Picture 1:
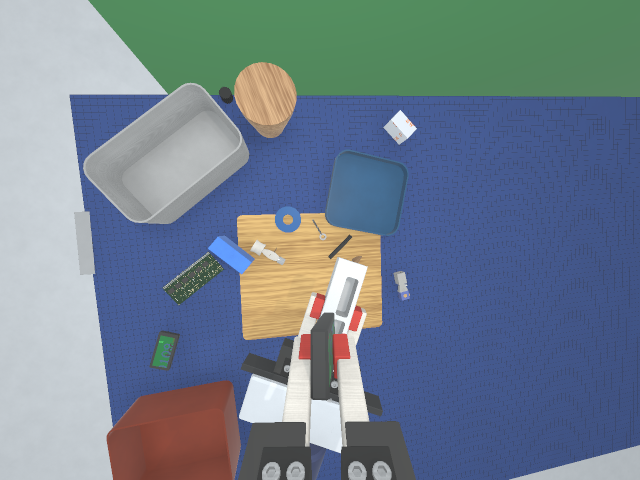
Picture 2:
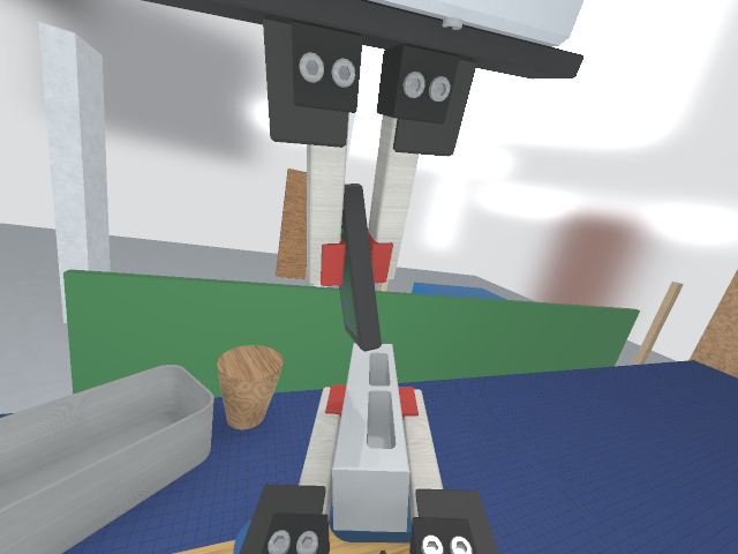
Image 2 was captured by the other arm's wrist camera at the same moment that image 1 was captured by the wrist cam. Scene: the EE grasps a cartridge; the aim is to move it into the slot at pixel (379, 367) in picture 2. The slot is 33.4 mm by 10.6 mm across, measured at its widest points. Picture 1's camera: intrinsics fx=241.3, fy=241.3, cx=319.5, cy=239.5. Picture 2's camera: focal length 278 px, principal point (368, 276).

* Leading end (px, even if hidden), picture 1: (329, 334)
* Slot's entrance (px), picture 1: (347, 297)
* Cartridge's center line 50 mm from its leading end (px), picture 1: (321, 356)
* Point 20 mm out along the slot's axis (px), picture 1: (349, 302)
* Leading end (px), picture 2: (361, 339)
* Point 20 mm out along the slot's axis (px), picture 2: (379, 333)
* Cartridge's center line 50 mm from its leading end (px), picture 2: (346, 222)
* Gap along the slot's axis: 28.2 mm
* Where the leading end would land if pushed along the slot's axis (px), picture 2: (361, 396)
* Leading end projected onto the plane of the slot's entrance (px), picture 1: (328, 323)
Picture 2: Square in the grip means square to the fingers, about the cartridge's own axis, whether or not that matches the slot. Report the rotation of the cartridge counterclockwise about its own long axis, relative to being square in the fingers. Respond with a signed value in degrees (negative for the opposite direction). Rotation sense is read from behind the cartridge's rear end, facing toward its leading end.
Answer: 0
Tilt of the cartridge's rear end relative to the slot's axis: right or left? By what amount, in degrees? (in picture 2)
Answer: Left, 8 deg
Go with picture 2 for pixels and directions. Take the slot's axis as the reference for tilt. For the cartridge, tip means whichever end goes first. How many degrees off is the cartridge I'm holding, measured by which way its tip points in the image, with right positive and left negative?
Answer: 8°
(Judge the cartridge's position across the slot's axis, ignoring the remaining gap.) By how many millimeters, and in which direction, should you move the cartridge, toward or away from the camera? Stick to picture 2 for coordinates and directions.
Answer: 25.1 mm away from the camera
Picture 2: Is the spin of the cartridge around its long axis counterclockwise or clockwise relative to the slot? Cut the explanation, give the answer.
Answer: Counterclockwise
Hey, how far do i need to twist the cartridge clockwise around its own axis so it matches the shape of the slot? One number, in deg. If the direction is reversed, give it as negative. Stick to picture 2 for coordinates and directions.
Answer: 19
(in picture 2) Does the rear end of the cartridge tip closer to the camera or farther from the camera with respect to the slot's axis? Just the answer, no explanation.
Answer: Farther
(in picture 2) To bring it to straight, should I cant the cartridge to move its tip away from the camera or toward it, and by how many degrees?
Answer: Tip away from the camera, 5°
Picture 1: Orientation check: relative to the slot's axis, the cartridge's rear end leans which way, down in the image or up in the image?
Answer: Up
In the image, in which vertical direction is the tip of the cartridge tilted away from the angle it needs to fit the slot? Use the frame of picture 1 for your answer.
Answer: Down
